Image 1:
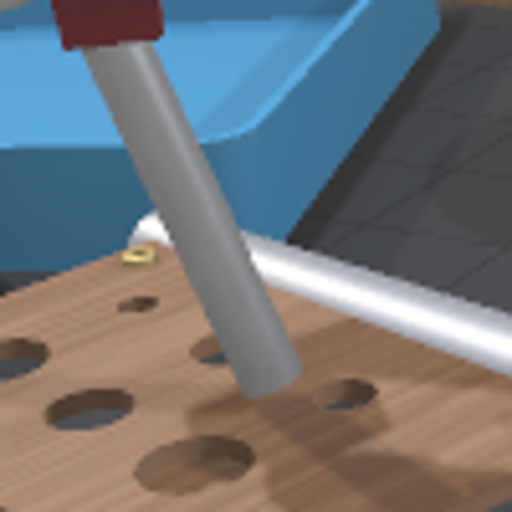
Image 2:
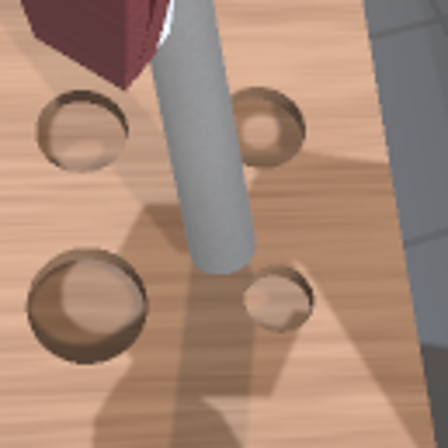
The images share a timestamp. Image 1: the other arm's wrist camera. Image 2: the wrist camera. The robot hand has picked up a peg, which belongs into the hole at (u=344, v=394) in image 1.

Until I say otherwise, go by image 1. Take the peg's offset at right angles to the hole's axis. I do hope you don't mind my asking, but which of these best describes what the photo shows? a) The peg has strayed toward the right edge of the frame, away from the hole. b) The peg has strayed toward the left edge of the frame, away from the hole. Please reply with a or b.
b
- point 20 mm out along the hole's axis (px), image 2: (304, 197)

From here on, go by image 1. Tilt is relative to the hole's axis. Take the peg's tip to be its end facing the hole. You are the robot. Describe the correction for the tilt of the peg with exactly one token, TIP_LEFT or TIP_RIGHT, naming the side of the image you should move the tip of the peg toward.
TIP_LEFT

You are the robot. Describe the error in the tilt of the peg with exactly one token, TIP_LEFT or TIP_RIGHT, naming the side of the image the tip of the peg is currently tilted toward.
TIP_RIGHT
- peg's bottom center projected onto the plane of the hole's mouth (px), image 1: (275, 401)
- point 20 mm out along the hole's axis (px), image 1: (322, 211)
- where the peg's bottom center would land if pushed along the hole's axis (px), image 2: (220, 257)
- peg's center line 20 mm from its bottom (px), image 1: (192, 208)

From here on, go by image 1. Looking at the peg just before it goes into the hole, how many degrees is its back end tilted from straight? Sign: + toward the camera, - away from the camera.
-4°
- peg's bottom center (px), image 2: (222, 246)
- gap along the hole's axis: 0.2 cm
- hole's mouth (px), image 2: (279, 298)
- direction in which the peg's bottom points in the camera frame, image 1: [0.40, 0.90, 0.18]
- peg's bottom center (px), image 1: (273, 380)
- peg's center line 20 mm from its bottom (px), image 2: (195, 105)

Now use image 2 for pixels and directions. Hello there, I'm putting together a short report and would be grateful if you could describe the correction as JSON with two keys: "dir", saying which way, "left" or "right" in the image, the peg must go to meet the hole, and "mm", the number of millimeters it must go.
{"dir": "right", "mm": 7}

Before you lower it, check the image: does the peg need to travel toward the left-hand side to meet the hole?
No

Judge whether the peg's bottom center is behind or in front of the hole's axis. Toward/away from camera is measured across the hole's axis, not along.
behind
